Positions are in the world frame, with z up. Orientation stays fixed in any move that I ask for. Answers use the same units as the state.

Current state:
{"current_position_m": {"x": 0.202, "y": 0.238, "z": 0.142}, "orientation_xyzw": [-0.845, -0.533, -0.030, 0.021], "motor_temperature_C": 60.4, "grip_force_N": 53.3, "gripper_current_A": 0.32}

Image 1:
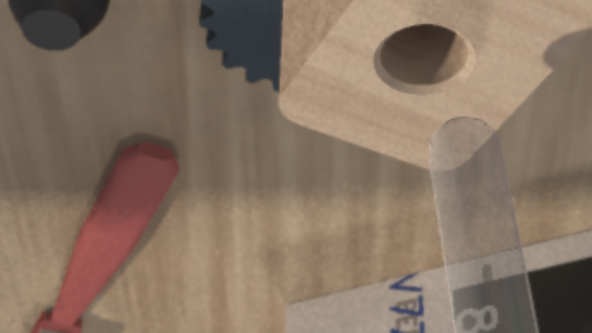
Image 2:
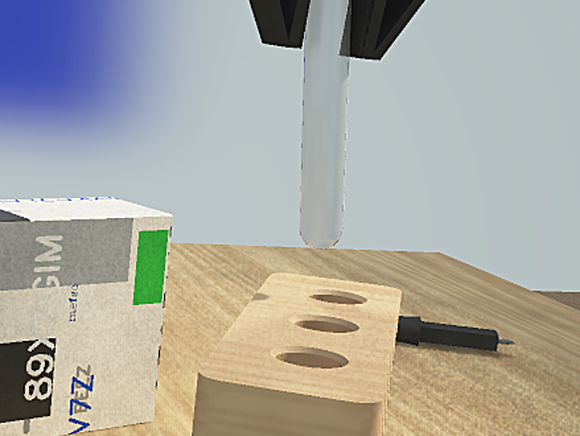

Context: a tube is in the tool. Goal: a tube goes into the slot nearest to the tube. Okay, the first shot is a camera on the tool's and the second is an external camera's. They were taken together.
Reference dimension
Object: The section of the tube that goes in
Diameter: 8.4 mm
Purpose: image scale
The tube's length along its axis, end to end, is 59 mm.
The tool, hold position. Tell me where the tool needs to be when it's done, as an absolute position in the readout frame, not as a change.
{"x": 0.202, "y": 0.238, "z": 0.142}
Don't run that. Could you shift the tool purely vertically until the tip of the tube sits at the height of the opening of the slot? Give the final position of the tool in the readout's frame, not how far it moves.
{"x": 0.202, "y": 0.238, "z": 0.133}
